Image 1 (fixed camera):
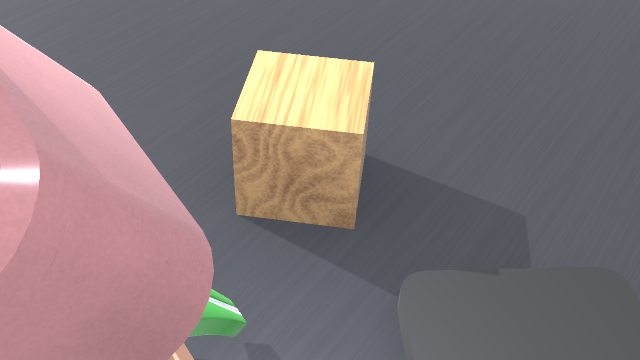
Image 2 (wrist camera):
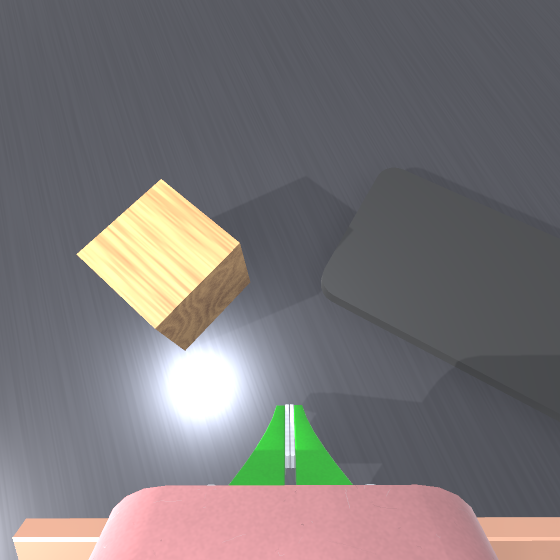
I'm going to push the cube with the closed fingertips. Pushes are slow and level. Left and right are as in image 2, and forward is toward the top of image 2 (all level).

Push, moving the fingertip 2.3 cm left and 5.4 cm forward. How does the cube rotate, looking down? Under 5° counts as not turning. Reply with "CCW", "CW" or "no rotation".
CCW

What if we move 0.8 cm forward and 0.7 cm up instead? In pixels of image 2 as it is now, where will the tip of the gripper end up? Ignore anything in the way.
[289, 384]
